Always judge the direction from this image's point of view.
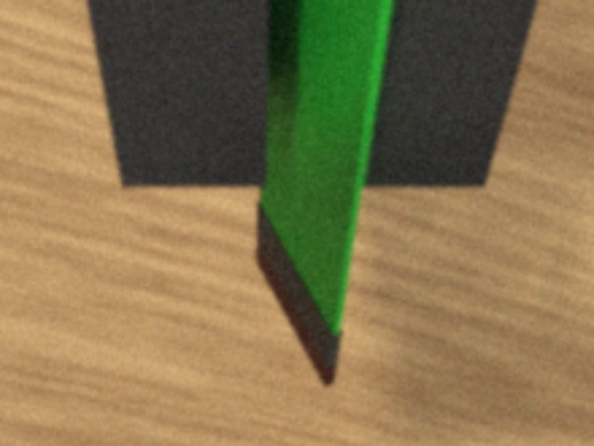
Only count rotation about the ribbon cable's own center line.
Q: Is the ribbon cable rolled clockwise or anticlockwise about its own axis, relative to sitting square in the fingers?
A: Anticlockwise

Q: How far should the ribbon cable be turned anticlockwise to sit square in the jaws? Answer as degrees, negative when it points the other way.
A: -25.9

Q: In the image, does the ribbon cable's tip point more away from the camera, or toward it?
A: Away
